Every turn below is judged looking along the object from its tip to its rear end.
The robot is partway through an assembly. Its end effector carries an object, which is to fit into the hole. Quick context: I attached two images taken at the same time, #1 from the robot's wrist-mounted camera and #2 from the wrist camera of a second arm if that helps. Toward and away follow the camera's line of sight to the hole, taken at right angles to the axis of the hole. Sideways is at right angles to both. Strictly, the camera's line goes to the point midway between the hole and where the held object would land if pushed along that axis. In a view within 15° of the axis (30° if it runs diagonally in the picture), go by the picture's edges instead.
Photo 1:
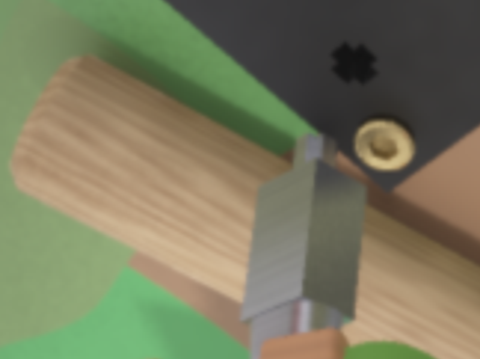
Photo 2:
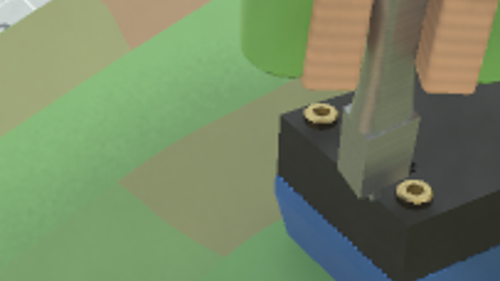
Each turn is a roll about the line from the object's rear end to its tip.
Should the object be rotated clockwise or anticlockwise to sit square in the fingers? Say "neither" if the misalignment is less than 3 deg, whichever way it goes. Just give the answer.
Anticlockwise
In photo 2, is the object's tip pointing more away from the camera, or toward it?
Away
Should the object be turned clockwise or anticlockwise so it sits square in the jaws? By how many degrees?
Anticlockwise, 26 deg
